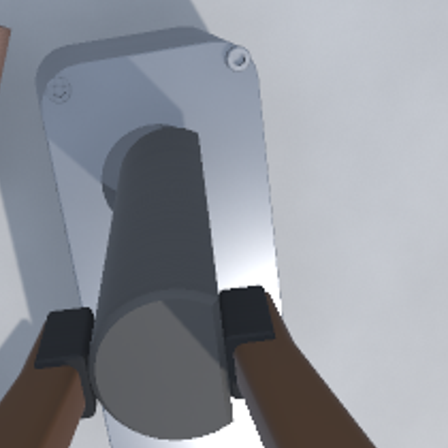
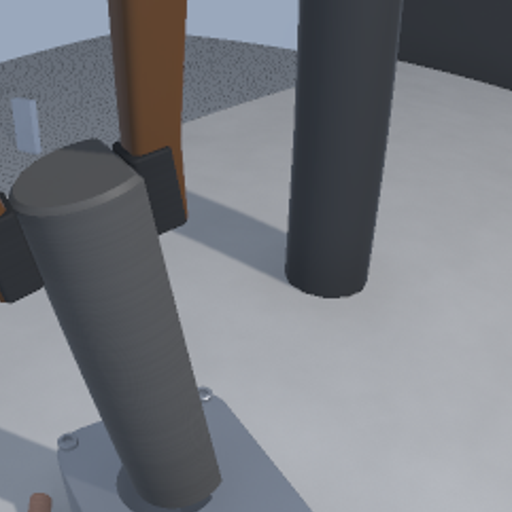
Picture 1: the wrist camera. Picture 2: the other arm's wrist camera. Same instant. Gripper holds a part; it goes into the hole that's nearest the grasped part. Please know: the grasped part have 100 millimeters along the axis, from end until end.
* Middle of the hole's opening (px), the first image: (156, 178)
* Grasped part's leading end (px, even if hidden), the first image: (173, 178)
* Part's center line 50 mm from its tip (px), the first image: (174, 251)
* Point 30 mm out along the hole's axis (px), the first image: (177, 210)
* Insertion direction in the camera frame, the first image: [-0.21, -0.37, 0.91]
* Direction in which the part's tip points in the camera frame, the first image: [-0.03, -0.43, 0.90]
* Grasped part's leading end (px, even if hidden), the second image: (179, 468)
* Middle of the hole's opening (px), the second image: (166, 480)
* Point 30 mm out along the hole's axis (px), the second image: (160, 405)
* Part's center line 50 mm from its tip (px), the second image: (137, 349)
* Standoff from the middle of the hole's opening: 3.1 mm
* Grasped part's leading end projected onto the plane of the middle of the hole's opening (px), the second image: (179, 475)
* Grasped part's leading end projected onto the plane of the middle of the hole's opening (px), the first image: (171, 176)
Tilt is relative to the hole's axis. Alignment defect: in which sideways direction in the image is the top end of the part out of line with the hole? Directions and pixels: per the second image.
Left
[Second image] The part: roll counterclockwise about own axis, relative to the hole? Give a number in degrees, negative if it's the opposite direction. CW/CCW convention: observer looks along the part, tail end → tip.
0
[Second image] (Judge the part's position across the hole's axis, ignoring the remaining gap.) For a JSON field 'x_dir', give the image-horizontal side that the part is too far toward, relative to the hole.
right
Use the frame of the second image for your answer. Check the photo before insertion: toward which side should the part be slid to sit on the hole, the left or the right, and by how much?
The left, 3.9 mm
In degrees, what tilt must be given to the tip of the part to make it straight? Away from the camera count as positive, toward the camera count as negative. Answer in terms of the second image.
-6°
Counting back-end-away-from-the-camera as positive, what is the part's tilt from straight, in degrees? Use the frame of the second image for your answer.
-6 degrees
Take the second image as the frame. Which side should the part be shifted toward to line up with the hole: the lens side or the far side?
the lens side
